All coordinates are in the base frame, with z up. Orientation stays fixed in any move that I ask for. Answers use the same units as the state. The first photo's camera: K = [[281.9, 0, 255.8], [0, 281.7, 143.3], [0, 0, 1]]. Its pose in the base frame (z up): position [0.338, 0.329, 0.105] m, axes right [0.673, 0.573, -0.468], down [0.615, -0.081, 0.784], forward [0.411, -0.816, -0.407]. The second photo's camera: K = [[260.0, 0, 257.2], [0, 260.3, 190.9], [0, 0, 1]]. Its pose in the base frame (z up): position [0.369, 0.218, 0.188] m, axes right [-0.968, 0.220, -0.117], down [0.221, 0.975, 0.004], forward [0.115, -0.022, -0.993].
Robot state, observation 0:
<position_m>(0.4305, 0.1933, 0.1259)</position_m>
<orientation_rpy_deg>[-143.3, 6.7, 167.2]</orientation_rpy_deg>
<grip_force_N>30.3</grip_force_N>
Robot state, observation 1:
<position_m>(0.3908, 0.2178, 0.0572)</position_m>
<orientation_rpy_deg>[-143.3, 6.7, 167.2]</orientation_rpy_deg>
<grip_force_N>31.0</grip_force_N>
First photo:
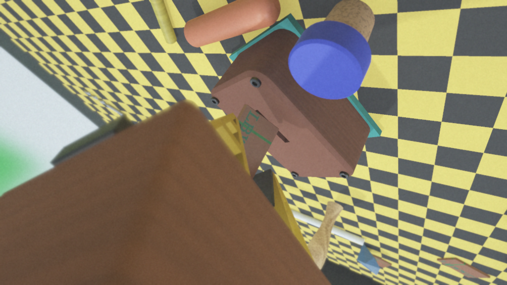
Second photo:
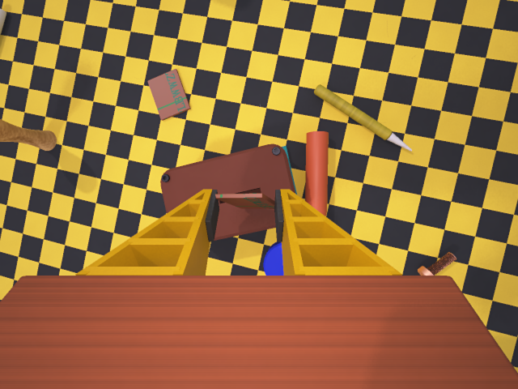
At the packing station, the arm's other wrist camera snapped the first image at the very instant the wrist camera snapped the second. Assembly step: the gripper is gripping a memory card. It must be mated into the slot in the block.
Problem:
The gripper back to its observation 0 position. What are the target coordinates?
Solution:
(0.4305, 0.1933, 0.1259)
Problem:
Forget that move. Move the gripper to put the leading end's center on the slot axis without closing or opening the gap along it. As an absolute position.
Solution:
(0.4024, 0.2087, 0.0572)
